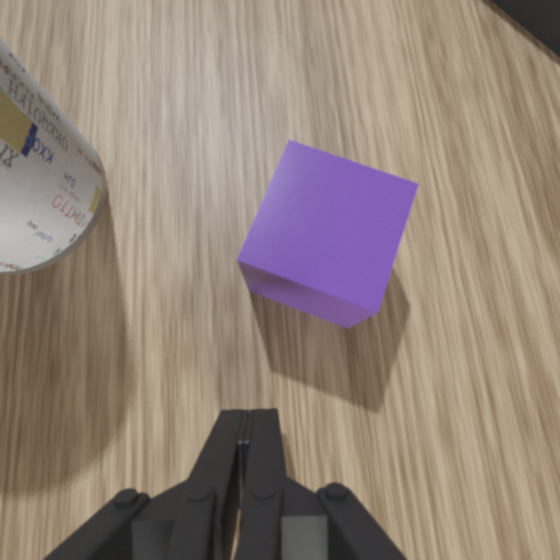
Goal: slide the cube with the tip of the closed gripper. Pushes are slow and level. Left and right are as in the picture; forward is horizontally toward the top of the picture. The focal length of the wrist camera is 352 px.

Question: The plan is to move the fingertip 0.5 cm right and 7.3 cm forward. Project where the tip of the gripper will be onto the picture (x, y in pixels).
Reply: (267, 241)

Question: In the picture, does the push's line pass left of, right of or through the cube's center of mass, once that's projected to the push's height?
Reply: Left of it

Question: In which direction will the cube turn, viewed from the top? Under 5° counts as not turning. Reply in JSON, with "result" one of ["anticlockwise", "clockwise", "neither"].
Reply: {"result": "clockwise"}
